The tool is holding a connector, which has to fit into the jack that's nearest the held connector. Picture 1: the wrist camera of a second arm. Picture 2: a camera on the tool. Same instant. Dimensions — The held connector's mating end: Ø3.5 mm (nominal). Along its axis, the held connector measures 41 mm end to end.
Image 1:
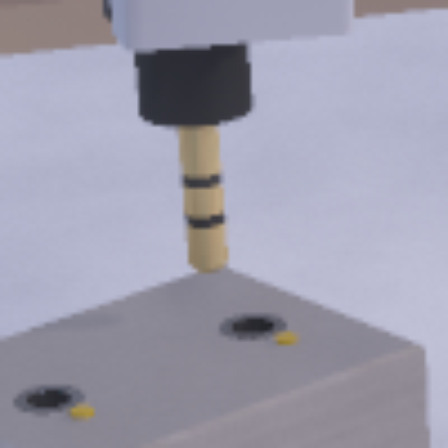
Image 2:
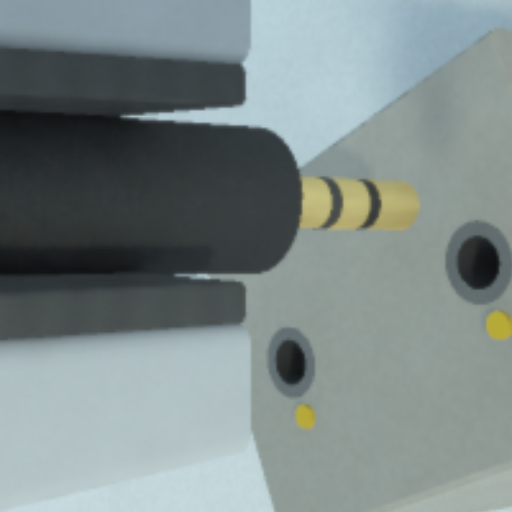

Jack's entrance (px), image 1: [252, 326]
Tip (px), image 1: [209, 268]
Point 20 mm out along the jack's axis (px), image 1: [237, 103]
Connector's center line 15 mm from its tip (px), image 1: [195, 98]
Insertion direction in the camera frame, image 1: [0.05, 0.84, 0.55]
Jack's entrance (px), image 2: [478, 262]
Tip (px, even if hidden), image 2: [406, 205]
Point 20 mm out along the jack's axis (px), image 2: [260, 271]
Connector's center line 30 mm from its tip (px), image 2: [43, 193]
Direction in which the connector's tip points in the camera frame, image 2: [0.87, 0.03, 0.50]
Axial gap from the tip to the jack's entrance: 4.4 mm
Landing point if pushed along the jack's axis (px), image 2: [449, 205]
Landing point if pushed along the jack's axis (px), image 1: [212, 314]
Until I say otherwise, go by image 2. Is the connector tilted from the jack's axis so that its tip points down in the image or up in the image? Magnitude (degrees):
Down, 2°
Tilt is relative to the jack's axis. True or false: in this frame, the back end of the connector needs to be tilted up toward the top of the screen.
False
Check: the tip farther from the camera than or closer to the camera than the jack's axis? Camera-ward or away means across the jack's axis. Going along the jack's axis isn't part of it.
Farther
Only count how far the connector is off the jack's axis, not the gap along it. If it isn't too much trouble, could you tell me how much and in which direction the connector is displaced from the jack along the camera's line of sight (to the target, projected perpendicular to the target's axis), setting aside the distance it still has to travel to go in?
2.5 mm away from the camera
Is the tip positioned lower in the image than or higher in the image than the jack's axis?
Higher
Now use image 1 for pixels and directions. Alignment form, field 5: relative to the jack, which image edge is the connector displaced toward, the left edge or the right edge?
Left edge
